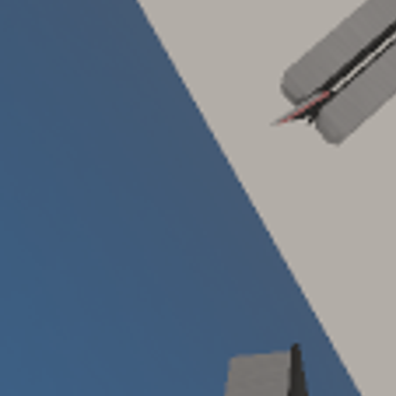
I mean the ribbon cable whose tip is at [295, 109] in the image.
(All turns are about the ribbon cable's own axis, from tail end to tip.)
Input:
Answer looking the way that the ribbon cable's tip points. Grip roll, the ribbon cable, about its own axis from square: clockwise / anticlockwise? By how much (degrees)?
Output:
Anticlockwise, 12 deg
